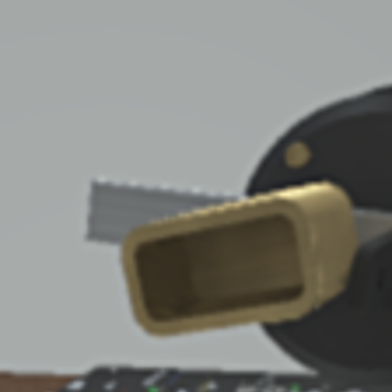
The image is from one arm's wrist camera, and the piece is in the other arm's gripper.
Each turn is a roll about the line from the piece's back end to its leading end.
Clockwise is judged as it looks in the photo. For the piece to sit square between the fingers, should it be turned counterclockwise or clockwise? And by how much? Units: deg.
clockwise, 18°

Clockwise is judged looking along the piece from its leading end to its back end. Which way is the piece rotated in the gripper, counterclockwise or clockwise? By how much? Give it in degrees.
counterclockwise, 18°

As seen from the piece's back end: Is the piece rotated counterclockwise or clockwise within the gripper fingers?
clockwise
